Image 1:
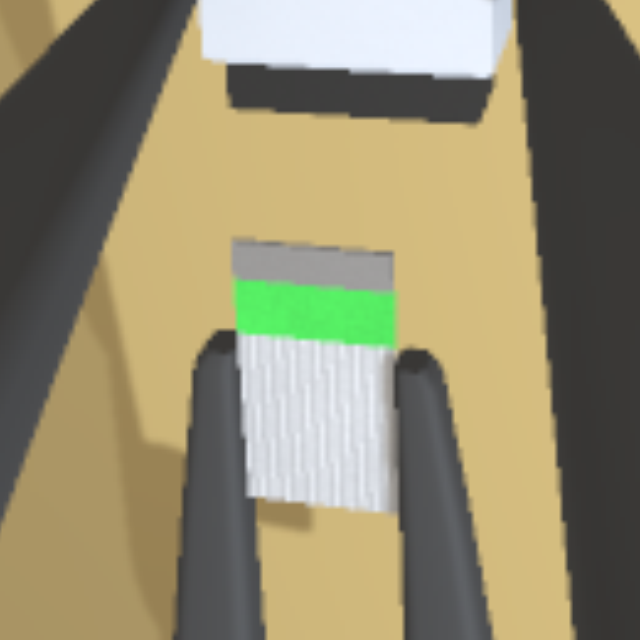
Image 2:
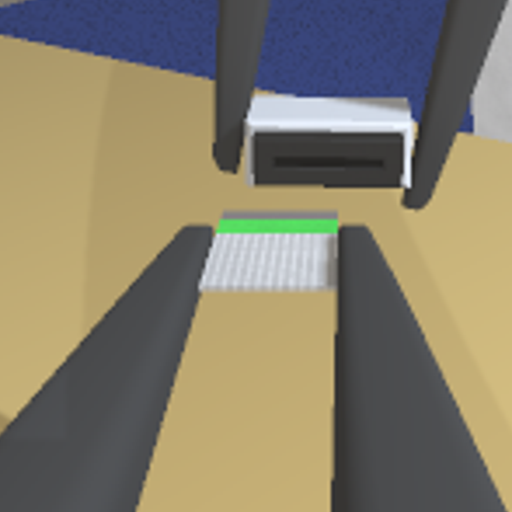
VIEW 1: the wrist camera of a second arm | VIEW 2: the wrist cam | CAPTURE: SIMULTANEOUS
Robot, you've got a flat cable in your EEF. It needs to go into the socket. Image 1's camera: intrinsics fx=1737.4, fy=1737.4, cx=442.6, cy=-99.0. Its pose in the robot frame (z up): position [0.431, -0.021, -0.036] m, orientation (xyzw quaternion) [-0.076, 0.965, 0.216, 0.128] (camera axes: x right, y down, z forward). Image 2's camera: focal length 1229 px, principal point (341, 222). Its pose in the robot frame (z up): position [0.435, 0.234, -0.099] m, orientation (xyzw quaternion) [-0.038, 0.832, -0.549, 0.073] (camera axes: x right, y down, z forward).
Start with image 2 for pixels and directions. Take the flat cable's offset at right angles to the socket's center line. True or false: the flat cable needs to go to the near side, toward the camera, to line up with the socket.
True
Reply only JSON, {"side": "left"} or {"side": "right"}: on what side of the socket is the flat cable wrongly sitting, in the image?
{"side": "left"}
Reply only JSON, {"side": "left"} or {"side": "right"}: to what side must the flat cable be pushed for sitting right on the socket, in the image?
{"side": "right"}
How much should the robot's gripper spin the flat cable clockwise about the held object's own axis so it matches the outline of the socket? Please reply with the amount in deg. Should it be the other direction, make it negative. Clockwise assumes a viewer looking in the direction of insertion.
1
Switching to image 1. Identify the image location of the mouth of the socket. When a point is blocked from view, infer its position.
(362, 100)
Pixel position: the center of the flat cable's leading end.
(311, 247)
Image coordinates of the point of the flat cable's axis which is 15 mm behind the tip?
(318, 382)
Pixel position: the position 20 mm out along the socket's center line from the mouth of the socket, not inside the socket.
(371, 295)
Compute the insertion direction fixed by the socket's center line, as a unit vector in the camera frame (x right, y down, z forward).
[-0.02, -0.95, -0.32]
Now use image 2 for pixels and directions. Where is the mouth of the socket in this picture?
(328, 163)
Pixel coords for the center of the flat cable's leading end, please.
(280, 213)
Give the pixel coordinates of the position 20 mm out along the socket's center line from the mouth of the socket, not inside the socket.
(326, 202)
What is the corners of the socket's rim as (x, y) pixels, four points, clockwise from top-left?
(273, 158), (383, 160), (383, 169), (273, 167)
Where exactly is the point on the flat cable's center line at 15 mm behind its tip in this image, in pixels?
(274, 248)
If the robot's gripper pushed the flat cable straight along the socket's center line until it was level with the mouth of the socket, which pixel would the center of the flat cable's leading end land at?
(286, 179)
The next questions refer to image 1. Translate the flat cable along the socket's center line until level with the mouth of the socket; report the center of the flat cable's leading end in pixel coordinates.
(302, 84)
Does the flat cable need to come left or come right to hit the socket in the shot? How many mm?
Right, 5.4 mm
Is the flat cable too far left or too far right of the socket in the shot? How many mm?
Left, 5.4 mm
